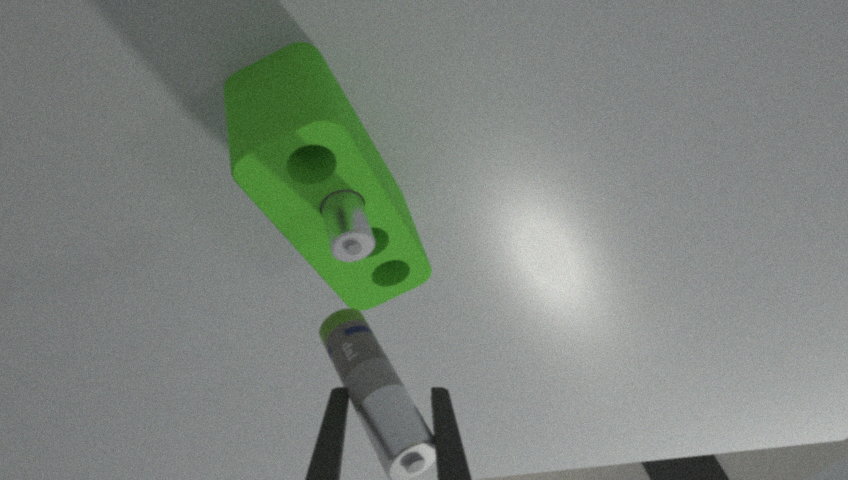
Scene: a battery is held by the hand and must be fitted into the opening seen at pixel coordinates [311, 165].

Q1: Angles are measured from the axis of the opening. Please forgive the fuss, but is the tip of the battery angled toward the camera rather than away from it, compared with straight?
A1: No

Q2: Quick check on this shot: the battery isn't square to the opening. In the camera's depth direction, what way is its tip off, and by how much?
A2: Away from the camera, 8°

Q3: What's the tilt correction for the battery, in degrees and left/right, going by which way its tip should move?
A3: 11° right

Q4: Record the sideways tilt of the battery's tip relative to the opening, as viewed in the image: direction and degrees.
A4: Left, 11°

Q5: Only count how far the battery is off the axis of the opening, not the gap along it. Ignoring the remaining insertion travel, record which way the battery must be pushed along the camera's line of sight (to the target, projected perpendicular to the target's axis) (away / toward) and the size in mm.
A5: Toward, 28.7 mm

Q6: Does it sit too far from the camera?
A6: Yes.
